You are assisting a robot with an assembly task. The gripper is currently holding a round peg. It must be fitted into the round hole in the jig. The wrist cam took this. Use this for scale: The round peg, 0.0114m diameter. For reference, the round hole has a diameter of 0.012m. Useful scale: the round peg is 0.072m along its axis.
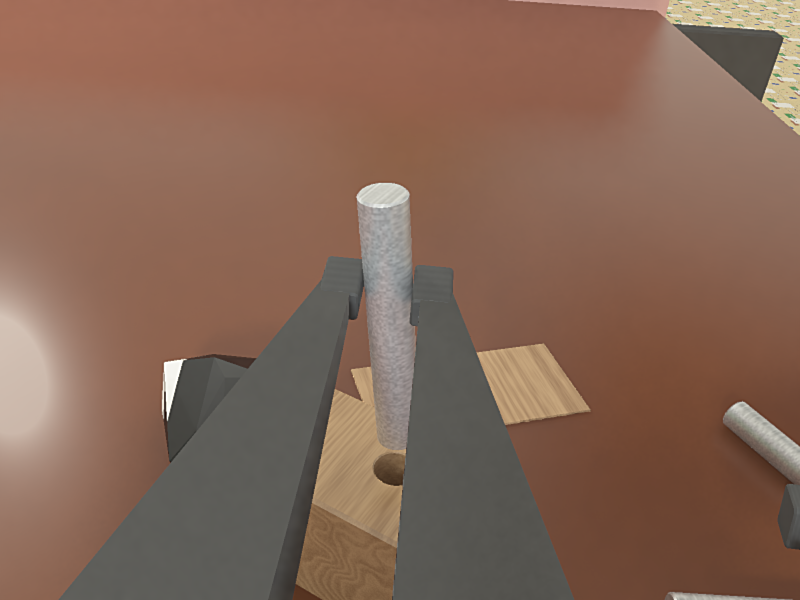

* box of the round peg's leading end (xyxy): [379, 423, 417, 450]
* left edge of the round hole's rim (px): (373, 466)
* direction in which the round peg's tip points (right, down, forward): [0.04, 0.82, 0.56]
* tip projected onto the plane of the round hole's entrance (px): (395, 465)
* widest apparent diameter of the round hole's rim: 43 px
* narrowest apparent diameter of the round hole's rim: 32 px
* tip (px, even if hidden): (398, 436)
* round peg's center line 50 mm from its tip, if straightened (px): (412, 282)
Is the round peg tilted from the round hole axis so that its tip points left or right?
right
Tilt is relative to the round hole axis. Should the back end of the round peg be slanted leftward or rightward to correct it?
It should be slanted rightward.
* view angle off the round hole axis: 43°
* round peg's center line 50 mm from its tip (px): (388, 280)
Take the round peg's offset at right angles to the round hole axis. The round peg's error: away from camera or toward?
Away from the camera.
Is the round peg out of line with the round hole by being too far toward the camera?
No
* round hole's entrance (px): (395, 468)
